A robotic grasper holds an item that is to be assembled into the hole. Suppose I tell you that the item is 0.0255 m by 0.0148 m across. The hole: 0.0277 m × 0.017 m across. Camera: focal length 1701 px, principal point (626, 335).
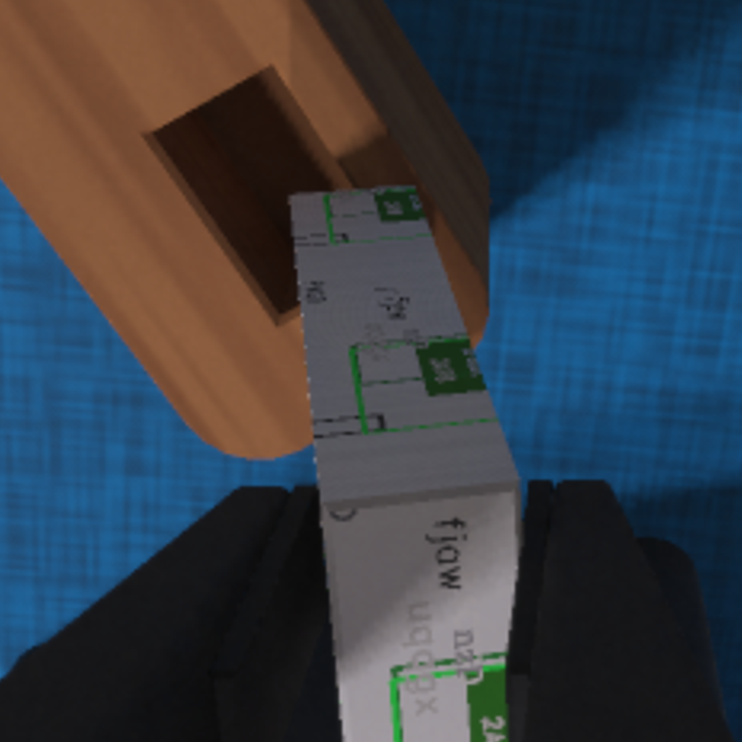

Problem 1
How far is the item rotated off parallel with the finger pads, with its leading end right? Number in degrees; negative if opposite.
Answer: -11.7

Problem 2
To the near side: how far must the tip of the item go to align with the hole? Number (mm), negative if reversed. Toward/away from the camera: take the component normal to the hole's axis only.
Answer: 7.8

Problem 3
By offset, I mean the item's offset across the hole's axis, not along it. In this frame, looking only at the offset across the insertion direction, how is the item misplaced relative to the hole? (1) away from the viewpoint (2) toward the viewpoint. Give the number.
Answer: 1

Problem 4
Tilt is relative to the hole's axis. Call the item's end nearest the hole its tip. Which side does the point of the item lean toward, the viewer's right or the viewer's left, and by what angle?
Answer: The viewer's left, 6.4°

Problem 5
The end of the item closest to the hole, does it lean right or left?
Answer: It leans left.

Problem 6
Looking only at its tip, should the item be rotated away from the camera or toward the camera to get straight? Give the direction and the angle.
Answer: Toward the camera, 6.6°

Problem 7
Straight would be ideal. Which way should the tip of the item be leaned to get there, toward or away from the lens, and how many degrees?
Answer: Toward the lens, 6.6°

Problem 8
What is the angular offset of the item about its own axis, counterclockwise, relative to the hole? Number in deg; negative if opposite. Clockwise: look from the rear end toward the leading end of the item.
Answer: -27.5

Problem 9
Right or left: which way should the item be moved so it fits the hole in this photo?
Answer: left

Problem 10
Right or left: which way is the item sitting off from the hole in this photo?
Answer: right

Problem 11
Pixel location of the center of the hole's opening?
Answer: (275, 196)

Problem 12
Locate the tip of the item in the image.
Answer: (360, 288)

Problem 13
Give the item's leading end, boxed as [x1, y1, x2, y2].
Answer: [295, 188, 421, 385]

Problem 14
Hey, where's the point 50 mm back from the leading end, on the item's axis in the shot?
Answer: (393, 453)

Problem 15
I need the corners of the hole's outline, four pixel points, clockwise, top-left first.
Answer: (150, 134), (271, 66), (395, 256), (279, 318)

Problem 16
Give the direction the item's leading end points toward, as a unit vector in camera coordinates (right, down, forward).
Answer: [-0.21, -0.34, 0.92]

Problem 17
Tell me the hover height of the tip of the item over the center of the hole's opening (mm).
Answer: 2.9 mm

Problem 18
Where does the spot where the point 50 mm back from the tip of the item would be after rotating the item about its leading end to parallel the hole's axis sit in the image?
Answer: (322, 493)

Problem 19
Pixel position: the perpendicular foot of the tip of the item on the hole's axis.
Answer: (272, 204)

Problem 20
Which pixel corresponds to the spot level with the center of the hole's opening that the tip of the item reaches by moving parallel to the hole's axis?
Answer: (361, 279)
